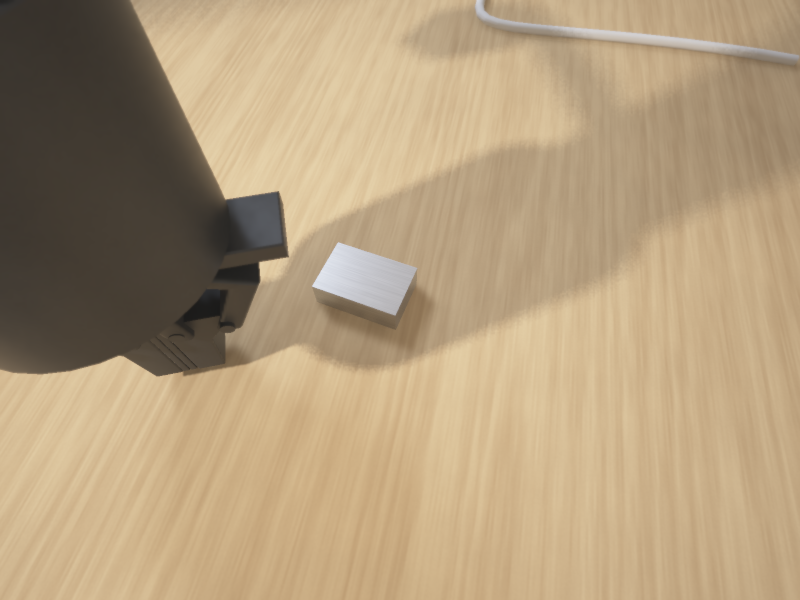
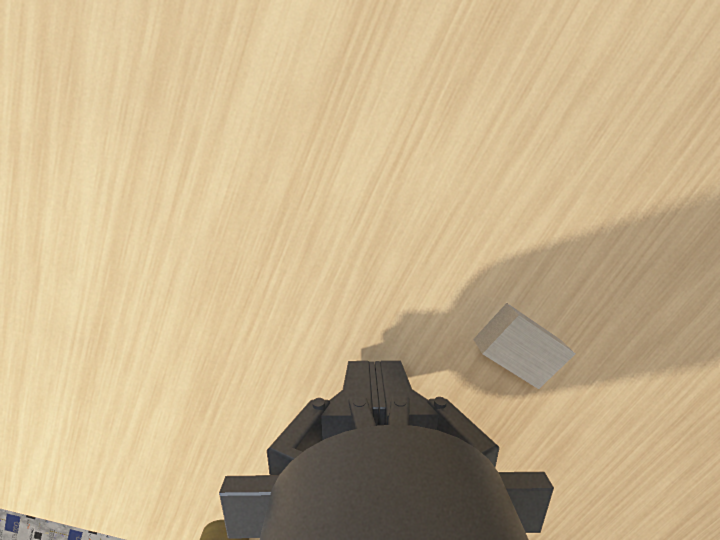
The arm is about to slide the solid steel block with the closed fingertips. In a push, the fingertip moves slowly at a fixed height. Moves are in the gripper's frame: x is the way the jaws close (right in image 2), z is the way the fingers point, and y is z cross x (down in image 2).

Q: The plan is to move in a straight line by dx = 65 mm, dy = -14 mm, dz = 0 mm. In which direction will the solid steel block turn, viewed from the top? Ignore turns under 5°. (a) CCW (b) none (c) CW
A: c
